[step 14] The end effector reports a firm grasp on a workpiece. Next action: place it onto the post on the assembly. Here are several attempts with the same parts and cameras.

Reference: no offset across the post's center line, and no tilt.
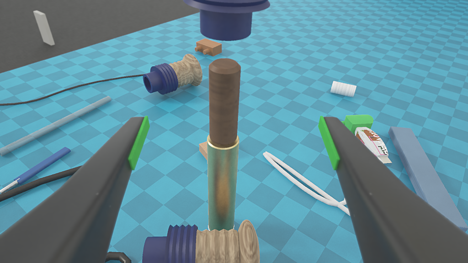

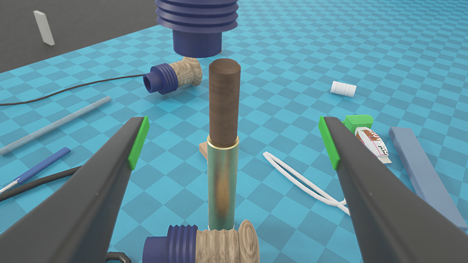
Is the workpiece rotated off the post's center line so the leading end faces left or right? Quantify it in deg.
1° left
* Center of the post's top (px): [224, 63]

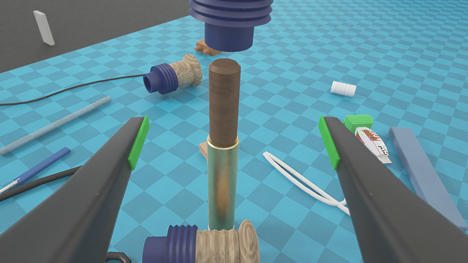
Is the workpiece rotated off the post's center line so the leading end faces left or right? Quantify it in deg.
1° left
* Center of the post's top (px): [224, 63]

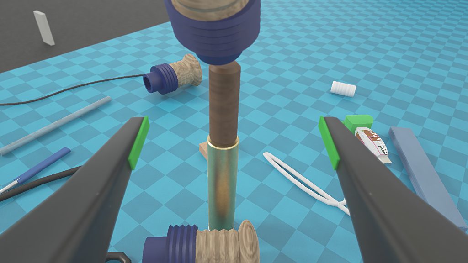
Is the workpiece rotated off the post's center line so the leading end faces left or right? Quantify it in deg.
6° right
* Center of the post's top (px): [224, 63]

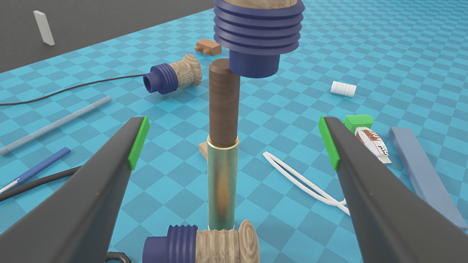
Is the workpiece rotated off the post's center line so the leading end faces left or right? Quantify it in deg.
0°
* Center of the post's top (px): [224, 63]

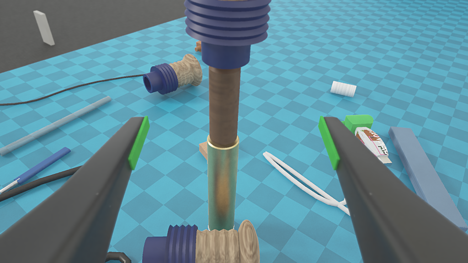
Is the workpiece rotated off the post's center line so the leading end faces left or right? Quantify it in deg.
0°
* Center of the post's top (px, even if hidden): [224, 63]

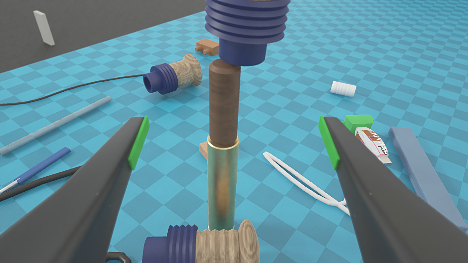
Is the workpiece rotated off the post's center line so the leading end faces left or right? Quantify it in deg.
2° left
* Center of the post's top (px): [224, 63]

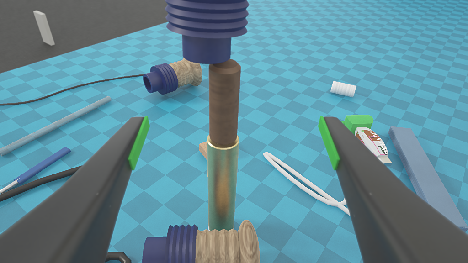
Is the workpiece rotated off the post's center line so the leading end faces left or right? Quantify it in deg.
1° left
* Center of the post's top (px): [224, 63]
